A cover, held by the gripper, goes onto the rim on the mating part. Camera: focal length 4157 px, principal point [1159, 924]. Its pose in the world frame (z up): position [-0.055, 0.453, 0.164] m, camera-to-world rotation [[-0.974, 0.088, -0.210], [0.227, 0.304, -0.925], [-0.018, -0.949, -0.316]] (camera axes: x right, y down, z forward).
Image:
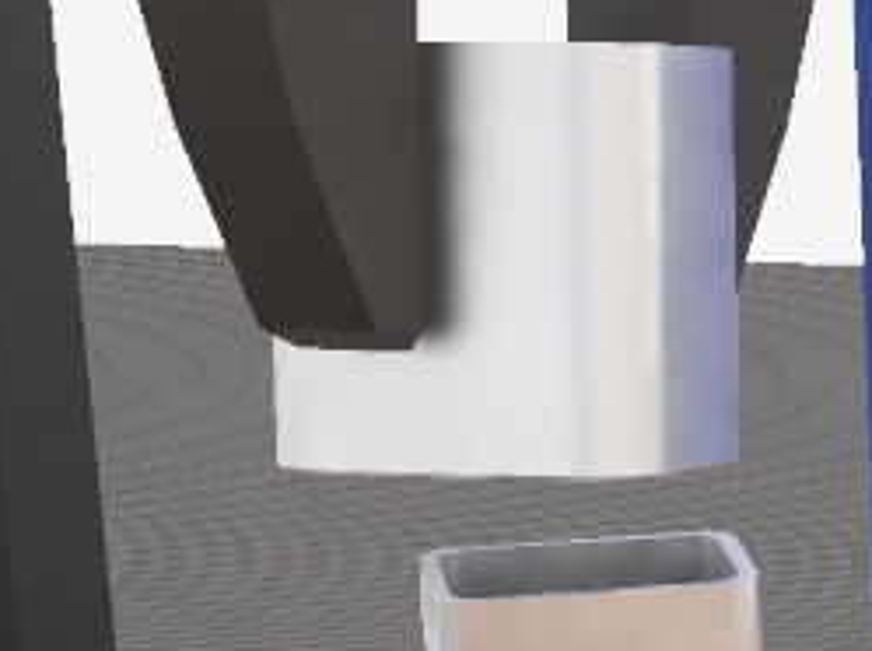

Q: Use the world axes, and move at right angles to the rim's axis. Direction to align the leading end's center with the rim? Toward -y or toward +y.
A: +y
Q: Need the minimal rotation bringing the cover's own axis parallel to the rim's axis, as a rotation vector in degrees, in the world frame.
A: [-7, 3, 0]
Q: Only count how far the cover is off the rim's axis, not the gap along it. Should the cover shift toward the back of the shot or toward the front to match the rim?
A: Toward the front
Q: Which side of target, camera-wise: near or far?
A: Far.
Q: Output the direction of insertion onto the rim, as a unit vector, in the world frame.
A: [0.00, 0.00, -1.00]
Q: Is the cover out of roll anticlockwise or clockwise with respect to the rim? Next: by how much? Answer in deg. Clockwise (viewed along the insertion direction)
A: Clockwise, 28°
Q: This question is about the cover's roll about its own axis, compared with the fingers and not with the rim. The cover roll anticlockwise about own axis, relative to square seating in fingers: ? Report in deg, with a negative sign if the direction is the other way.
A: 19
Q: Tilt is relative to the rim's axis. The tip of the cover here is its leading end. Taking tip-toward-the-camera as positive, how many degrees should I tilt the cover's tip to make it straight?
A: -7 degrees
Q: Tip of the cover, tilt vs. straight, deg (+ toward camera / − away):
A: 7°
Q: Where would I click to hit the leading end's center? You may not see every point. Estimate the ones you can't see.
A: [510, 465]
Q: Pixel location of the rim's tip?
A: [586, 565]
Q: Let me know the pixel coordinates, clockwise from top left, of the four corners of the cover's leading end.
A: [248, 472], [393, 449], [760, 458], [641, 483]
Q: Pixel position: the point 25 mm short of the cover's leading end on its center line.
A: [502, 94]
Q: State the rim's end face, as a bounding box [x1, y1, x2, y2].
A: [416, 529, 764, 605]
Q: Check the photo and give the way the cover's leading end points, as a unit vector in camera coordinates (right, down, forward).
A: [-0.01, 0.98, 0.19]
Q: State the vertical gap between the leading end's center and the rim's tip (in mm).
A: 6 mm
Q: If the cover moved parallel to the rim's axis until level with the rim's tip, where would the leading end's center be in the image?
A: [516, 551]
